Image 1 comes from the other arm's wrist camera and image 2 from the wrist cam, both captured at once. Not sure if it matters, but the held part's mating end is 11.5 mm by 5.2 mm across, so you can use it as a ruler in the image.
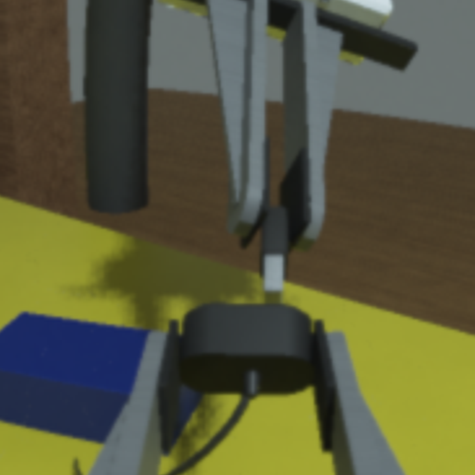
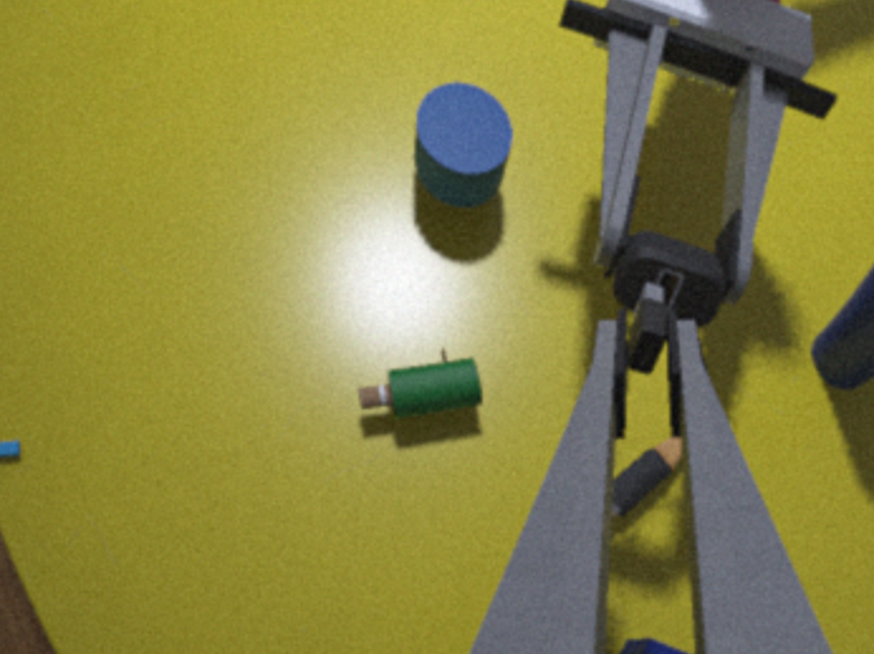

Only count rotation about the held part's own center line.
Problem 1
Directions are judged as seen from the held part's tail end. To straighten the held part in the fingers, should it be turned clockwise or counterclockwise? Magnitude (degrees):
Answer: 20° counterclockwise
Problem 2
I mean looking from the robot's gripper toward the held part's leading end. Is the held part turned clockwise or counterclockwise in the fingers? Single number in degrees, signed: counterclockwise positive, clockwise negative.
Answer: -20
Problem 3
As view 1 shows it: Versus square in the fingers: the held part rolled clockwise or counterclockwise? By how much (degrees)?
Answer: 20° counterclockwise
